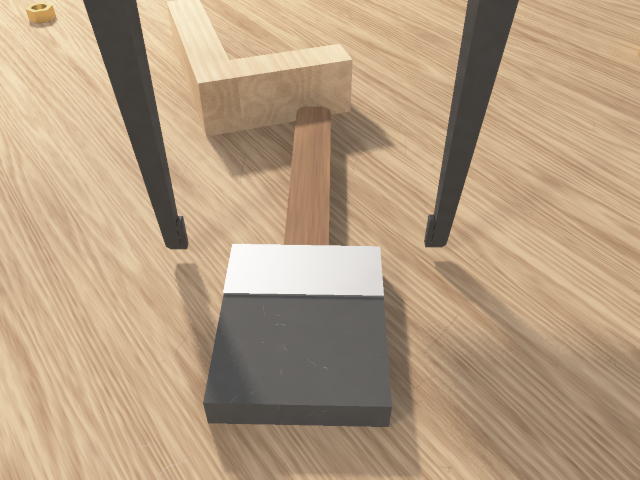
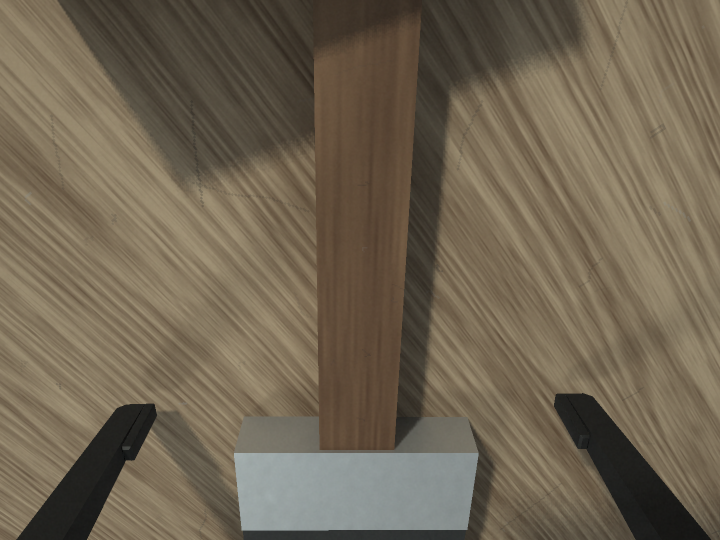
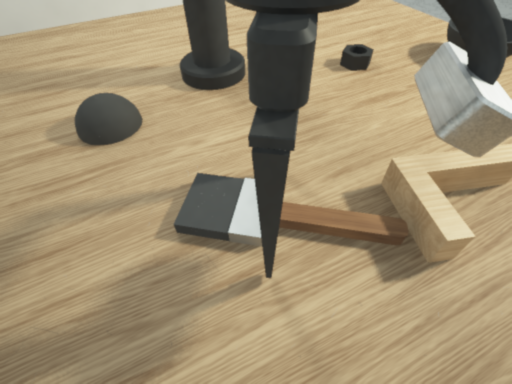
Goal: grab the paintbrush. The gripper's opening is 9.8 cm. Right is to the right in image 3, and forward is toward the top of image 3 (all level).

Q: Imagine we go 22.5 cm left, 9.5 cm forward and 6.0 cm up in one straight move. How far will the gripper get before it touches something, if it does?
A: All the way
